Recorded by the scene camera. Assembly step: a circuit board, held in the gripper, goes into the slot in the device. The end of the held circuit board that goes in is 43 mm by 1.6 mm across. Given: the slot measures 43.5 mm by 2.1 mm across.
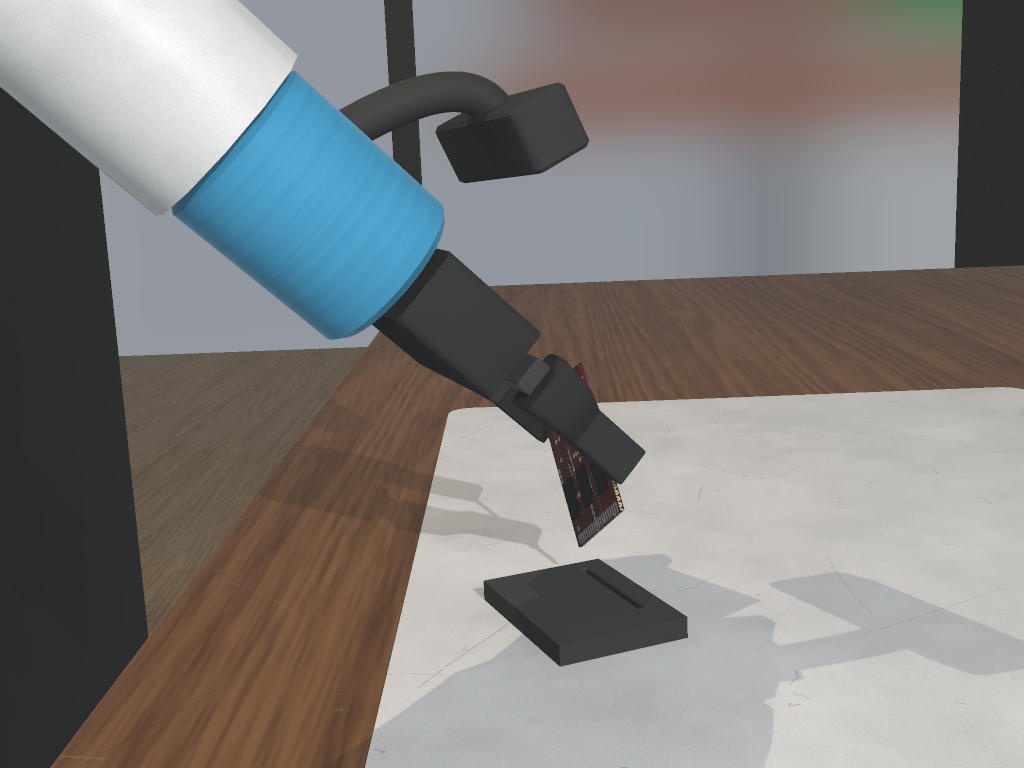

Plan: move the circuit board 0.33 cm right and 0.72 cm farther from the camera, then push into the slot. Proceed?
Not yet. That move goes the wrong way. Swing the circuit board's top 14° right and 32° closer to the camera, pivoting on its lower end. Shift the circuit board 0.33 cm right and 0.72 cm closer to the camera. Then guide it straight in.

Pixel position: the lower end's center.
x=600, y=529

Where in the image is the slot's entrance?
x=611, y=586

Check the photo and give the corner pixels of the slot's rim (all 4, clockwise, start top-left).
x=581, y=568, x=586, y=567, x=644, y=606, x=638, y=607

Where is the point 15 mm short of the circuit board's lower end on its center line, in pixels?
x=589, y=490

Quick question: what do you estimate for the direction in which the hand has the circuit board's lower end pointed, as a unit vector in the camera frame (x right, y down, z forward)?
[0.24, 0.90, -0.36]

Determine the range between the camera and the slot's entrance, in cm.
44.2 cm

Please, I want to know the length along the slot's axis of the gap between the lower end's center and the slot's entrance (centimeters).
1.91

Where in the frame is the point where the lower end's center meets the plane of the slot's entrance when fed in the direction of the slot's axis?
x=602, y=579
